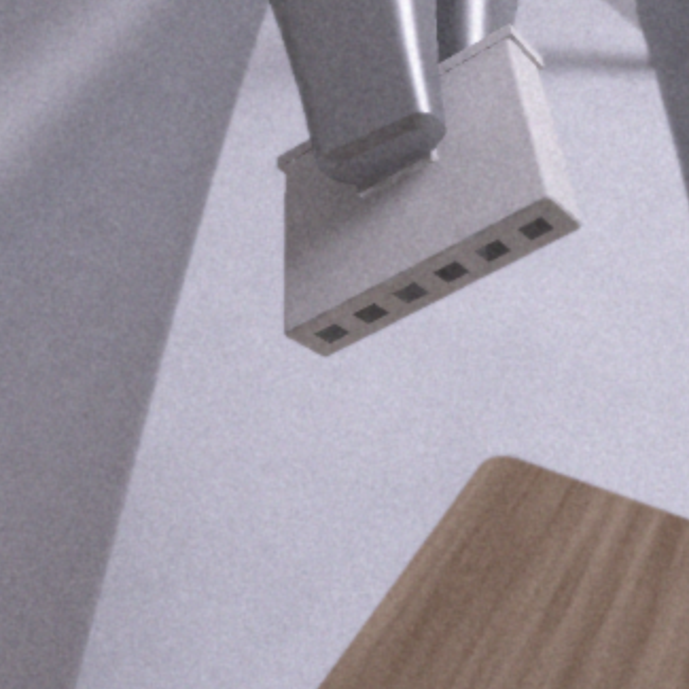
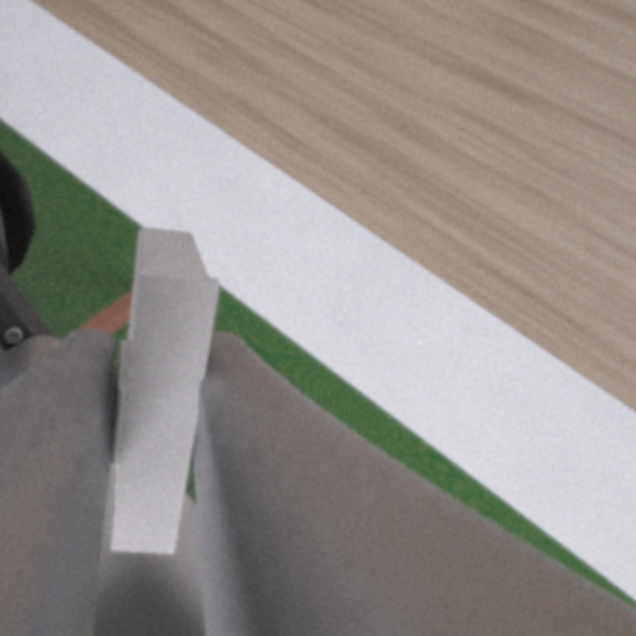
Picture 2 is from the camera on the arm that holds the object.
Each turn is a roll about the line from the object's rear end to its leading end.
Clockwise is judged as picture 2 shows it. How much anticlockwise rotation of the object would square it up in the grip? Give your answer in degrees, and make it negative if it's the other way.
5.6
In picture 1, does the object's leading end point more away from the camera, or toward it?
Toward
